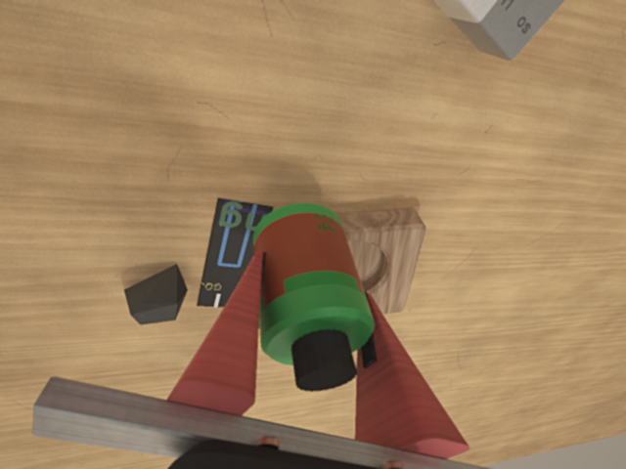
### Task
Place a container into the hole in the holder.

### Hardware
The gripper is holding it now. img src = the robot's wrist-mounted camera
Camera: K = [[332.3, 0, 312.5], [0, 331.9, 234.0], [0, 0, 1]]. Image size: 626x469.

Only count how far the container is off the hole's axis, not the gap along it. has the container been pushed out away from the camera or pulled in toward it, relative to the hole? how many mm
pulled in toward the camera, 36.6 mm
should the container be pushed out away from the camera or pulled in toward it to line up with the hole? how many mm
pushed out away from the camera, 36.6 mm
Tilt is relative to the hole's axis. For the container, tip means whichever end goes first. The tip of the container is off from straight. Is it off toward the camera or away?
toward
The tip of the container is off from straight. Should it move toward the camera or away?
away
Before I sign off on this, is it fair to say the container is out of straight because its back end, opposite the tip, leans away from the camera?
Yes
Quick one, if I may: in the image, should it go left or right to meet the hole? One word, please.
right
